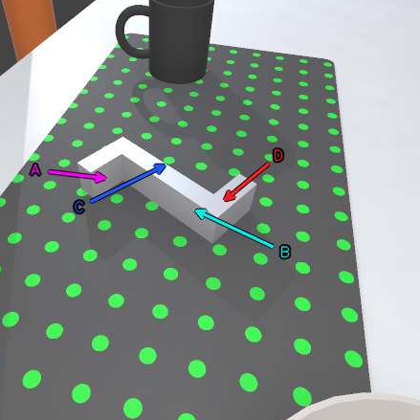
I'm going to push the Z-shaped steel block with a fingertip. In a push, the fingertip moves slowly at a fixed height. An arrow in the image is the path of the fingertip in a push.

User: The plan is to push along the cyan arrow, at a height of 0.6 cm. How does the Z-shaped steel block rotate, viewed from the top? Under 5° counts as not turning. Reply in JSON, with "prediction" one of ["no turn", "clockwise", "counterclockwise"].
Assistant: {"prediction": "no turn"}
